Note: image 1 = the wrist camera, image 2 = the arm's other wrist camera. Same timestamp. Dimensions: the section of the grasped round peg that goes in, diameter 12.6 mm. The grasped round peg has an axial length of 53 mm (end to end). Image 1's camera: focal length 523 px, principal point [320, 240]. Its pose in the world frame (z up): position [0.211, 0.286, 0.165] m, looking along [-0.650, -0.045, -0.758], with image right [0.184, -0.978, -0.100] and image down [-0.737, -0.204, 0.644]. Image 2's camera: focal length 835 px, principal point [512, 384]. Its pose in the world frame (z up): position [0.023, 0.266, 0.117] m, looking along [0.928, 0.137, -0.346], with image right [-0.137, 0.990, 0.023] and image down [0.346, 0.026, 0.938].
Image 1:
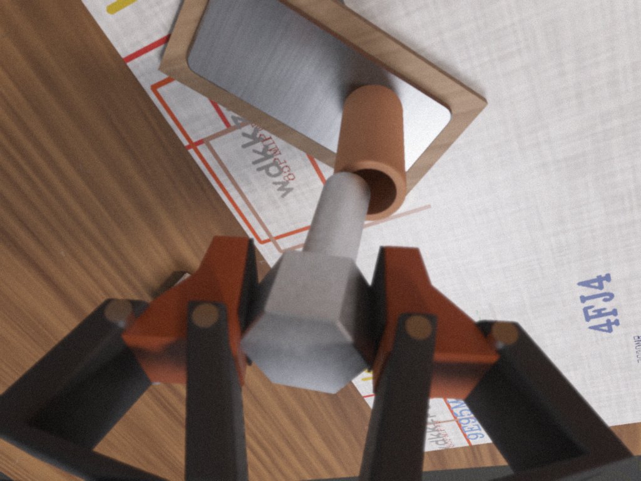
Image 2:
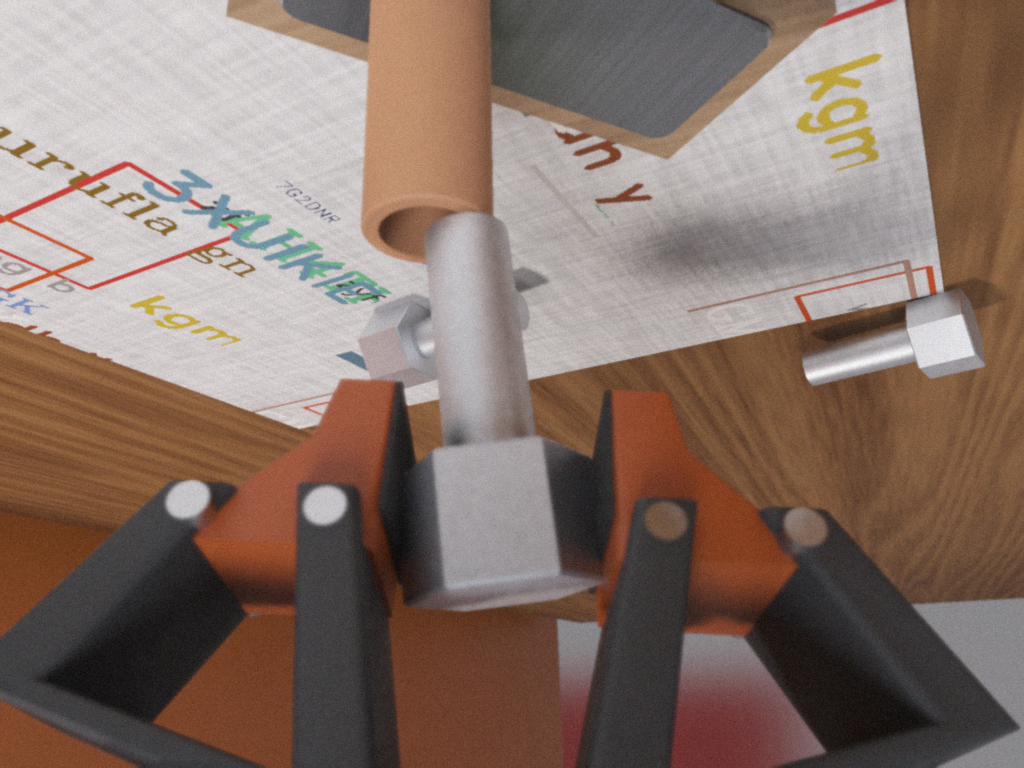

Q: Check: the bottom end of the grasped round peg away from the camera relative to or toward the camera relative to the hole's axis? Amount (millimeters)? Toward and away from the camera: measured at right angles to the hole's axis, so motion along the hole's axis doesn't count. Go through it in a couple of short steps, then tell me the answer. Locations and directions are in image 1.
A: Image 1: tip at [346, 192], hole at [368, 192]
Image 2: tip at [466, 236], hole at [427, 233]
Let g be the gap along the axis, d the offset away from image 1's camera, and s the offset to the right in image 1
s ≈ -5.7 mm
In image 1 it looks 0.2 mm out along the axis: 0.57 g + 0.82 d + 0.03 s = 0.2
In image 2 it looks 0.3 mm out along the axis: 0.86 g - 0.5 d + 0.07 s = 0.3
Solving: g = 0.8 mm, d = -0.1 mm
Answer: 0.1 mm toward
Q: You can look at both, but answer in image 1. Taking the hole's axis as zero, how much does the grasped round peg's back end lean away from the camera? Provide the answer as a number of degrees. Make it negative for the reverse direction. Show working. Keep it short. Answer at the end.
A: Tip at [346, 192]
50 mm back along its center line: [304, 344]
If it were straight, that would be at [330, 343]
The difference has a component of 4.1 px away from the camera
At about 3.31 px/mm, that's 4.1 / 3.31 = 1.2 mm
Its back end leans asin(1.2 / 50) = 1° that way, so its tip points toward the camera
Answer: 1
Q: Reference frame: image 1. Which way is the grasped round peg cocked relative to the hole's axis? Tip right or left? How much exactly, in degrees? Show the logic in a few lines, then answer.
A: Tip at [346, 192]
50 mm back along its center line: [304, 344]
If it were straight, that would be at [330, 343]
The difference has a component of 25.3 px left
At about 5.22 px/mm, that's 25.3 / 5.22 = 4.8 mm
Its back end leans asin(4.8 / 50) = 6° that way, so its tip points right
Answer: 6° right
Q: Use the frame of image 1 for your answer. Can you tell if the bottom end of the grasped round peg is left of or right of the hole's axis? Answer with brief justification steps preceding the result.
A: Tip at [346, 192], hole at [368, 192]
Gap along the axis ≈ 0.8 mm
Pushed straight in, it lands at [346, 190]
Its miss has a component of 21.9 px left
Scale that way ≈ 3.8 px/mm
Offset = 21.9 / 3.8 = 5.8 mm
Answer: left
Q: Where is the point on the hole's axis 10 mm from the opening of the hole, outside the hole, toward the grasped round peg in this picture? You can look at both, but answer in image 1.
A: [367, 215]
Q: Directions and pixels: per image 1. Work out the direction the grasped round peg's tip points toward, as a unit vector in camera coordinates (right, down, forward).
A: [0.20, -0.65, 0.73]
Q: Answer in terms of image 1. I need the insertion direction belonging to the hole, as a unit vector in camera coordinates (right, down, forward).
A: [0.10, -0.64, 0.76]
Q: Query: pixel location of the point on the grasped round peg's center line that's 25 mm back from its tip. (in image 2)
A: [484, 391]
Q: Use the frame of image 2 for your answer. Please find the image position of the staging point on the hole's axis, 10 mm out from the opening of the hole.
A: [426, 293]
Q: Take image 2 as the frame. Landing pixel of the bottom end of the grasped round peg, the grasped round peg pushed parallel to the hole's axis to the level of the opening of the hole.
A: [466, 231]
